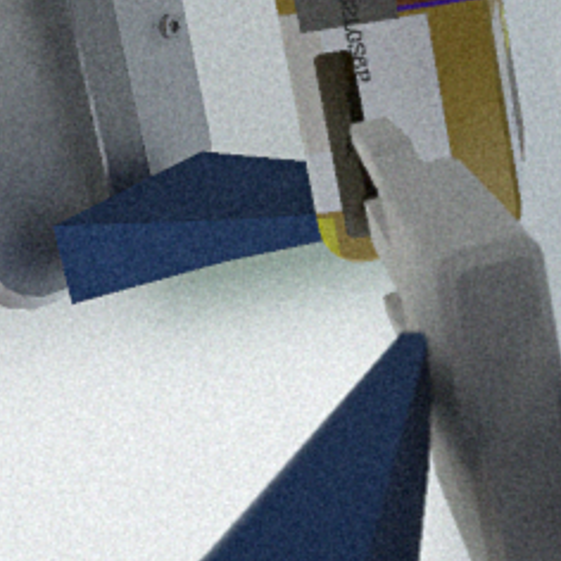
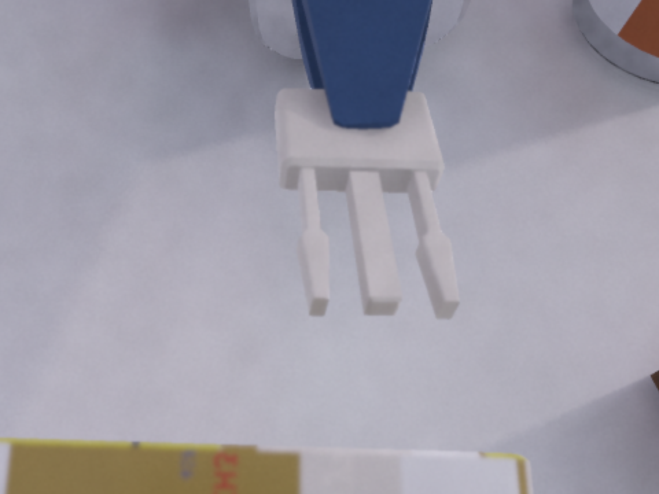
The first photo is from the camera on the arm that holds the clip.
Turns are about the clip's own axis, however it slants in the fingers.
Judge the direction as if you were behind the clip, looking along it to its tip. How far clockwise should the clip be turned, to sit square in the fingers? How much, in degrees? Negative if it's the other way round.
11

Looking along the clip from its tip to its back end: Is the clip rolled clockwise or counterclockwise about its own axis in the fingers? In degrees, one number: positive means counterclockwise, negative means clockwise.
-11
